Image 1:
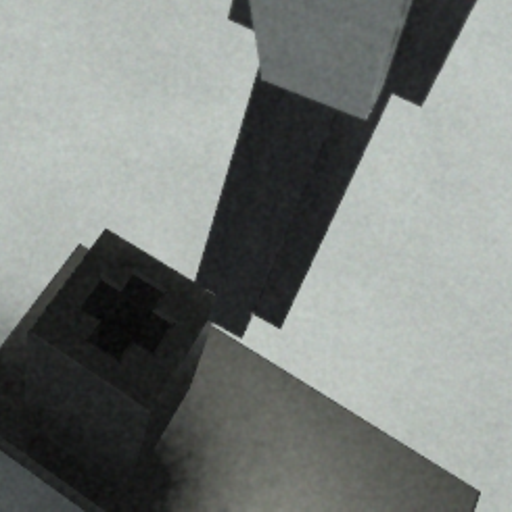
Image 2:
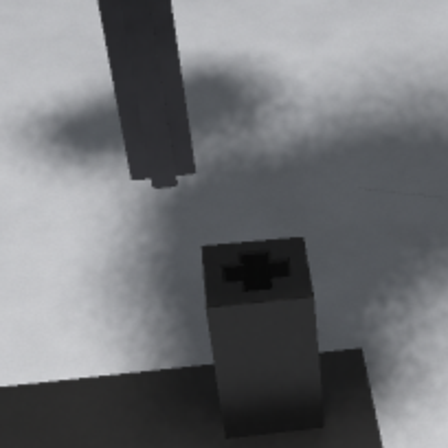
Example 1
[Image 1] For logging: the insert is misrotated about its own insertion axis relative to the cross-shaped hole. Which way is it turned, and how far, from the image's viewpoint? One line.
counterclockwise 3 degrees

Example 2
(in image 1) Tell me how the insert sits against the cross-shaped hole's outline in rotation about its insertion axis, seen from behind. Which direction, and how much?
Counterclockwise, 3 degrees

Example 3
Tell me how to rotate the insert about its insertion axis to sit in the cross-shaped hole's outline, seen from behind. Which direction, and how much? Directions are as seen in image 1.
Clockwise, 3 degrees

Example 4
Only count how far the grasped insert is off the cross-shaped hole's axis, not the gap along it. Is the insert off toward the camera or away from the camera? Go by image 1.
toward the camera

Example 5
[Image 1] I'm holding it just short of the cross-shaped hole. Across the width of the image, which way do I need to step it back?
To the left.

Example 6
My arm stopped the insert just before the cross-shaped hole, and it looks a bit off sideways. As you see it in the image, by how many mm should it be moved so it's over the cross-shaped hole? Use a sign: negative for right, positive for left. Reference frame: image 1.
+17.0 mm

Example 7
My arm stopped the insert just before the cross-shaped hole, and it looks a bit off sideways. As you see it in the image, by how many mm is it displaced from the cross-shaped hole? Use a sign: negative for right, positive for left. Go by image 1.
-17.0 mm
